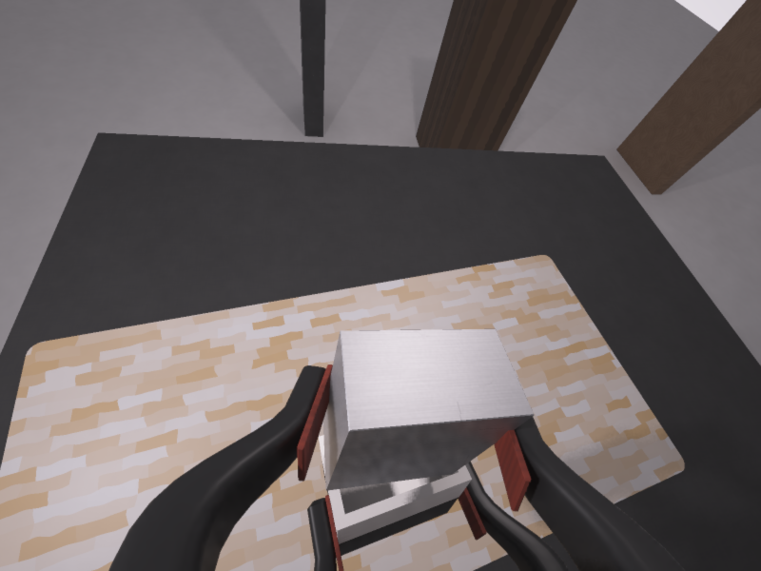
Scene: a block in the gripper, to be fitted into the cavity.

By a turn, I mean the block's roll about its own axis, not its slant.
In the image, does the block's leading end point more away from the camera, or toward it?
Away

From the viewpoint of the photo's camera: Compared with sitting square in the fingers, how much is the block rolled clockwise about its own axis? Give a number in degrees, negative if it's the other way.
-16
